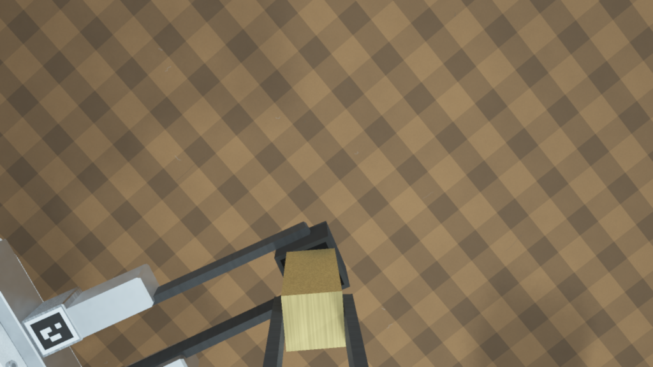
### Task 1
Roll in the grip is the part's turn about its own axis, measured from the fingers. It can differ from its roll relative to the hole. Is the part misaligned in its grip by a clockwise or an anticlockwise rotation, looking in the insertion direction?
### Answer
Anticlockwise
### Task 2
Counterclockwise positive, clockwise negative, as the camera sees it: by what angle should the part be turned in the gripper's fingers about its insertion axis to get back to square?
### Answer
-2.8°
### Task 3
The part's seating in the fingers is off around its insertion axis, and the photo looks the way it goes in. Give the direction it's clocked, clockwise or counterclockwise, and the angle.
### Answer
counterclockwise, 2.8°
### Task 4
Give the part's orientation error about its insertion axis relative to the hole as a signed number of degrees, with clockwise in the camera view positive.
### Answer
18.5°
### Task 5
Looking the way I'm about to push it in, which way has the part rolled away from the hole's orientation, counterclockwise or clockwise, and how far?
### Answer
Clockwise, 18.5°.
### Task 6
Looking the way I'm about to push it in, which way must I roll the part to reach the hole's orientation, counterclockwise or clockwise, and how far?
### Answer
Counterclockwise, 18.5°.
